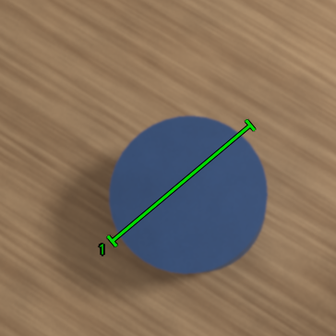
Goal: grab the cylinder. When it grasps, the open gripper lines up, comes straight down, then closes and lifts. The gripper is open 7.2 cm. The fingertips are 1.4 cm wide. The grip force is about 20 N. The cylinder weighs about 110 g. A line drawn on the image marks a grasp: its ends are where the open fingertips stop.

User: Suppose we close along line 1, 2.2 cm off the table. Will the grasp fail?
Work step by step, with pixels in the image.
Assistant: Open fingertips: (112, 241) and (250, 125)
Way in: clear.
The fingers overlap it by 2.8 cm from their tips.
Width at the pads: 5.5 cm
Once gripped, the pads press on it about 10° from head-on.
Weight: about 110 g
Center of mass: (194, 199), 0.9 cm horizontally from the middle of where it's gripped
The pads can hold that.
Answer: No.
